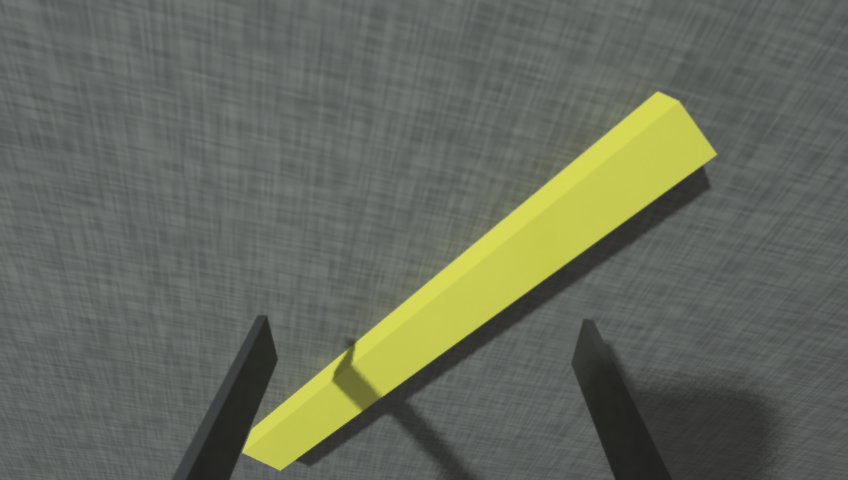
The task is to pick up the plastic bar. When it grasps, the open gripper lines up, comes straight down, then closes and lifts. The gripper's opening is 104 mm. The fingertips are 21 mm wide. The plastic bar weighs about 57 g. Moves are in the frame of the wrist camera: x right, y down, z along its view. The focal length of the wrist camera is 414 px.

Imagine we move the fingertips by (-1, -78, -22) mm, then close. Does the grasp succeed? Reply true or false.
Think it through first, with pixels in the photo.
Open fingertips: (243, 88) and (601, 91)
Their height above the table: 5 mm
Way in: clear.
Between the pads: nothing. They close 11 mm to the side of it.
Answer: false
